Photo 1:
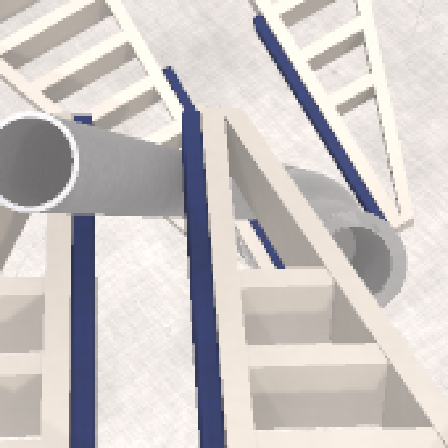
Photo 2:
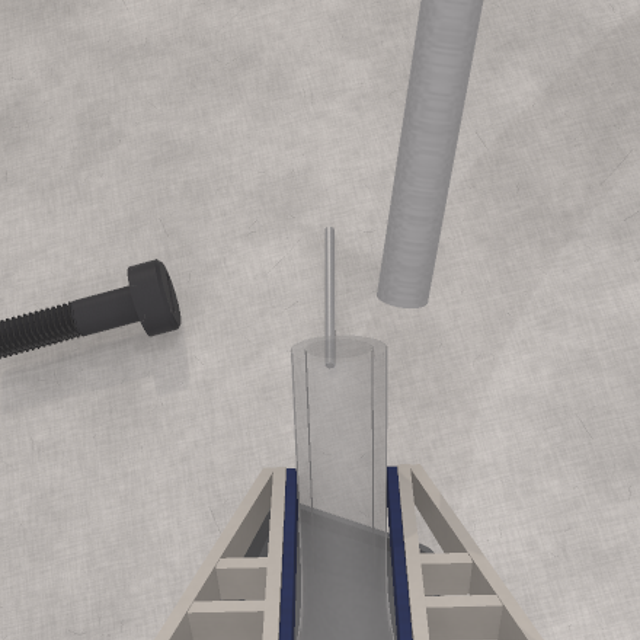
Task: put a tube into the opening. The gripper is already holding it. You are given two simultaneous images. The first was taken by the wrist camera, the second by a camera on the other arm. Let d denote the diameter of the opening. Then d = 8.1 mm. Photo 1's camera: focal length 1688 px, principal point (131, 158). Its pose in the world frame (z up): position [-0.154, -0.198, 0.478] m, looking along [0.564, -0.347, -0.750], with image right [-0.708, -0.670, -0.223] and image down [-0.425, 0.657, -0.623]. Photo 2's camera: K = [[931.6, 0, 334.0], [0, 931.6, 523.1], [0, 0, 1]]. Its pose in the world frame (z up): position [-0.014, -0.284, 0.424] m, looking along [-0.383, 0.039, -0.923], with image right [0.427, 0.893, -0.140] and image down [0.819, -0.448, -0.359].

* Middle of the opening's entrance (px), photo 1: (354, 263)
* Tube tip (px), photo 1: (247, 194)
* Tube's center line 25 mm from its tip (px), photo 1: (211, 189)
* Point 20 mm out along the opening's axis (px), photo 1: (380, 280)
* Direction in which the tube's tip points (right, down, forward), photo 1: [0.20, 0.04, 0.98]
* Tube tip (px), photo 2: (402, 298)
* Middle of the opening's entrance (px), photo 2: (338, 348)
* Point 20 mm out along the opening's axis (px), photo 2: (334, 169)
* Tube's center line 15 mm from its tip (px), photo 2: (427, 144)
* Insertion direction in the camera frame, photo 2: [0.02, 0.89, 0.45]
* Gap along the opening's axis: 8.8 mm
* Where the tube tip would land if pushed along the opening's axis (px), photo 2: (401, 380)
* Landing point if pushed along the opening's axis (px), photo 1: (242, 191)

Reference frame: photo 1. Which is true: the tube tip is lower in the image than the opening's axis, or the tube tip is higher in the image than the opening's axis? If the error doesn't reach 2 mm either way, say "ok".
Higher

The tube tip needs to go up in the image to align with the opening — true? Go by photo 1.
No

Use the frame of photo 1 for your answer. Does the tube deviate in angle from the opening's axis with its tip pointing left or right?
Right

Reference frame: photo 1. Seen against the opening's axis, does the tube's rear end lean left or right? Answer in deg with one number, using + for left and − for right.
11.2

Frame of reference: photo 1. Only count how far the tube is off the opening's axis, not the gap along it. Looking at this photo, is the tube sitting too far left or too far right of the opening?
It's sitting too far left.

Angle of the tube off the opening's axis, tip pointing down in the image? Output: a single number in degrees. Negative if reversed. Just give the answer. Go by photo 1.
3.2

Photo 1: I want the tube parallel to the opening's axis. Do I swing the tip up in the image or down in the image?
Up

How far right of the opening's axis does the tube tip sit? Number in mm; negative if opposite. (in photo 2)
7.0

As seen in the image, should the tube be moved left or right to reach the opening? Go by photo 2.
Left

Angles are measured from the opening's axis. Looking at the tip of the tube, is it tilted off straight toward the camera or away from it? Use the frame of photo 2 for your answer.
Away

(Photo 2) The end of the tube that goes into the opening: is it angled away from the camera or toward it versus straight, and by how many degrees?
Away from the camera, 8.1°
